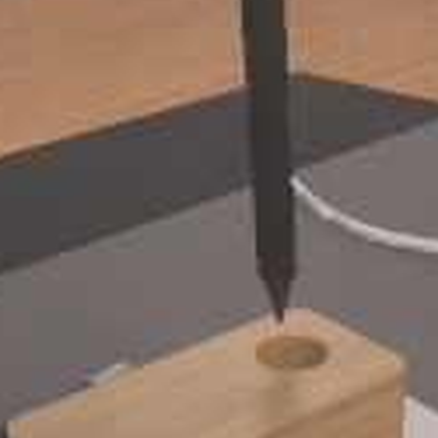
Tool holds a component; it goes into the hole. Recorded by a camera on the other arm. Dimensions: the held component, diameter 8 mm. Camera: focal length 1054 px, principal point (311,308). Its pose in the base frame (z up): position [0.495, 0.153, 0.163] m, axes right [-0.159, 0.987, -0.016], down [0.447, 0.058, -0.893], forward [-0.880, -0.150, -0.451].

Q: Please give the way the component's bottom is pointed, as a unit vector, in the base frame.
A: [0.01, 0.02, -1.00]

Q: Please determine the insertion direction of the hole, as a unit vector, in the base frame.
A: [0.00, 0.00, -1.00]

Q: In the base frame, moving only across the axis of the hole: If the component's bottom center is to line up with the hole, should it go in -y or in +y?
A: +y

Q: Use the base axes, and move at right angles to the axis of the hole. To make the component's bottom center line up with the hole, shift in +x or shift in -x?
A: +x

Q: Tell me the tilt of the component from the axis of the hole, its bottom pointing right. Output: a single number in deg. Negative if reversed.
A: 1

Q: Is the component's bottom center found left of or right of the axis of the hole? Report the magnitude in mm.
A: Left, 2.1 mm

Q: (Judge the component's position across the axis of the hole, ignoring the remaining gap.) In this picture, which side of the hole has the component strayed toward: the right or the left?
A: It has strayed toward the left.

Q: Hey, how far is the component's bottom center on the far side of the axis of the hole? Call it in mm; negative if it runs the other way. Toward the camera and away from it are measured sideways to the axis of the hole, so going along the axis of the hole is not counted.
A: 3.8

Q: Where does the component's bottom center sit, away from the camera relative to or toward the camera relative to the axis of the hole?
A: Away
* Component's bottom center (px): (280,323)
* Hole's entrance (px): (291,351)
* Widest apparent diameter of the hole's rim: 72 px
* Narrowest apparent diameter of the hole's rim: 35 px
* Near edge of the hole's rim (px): (292,369)
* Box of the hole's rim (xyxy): [255, 334, 327, 369]
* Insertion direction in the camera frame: [0.02, 0.89, 0.45]
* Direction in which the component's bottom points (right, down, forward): [0.04, 0.90, 0.44]

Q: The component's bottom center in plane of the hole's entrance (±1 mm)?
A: No
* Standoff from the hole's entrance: 4.5 mm
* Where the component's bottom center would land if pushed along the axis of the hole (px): (281,342)
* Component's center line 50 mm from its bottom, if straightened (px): (272,83)
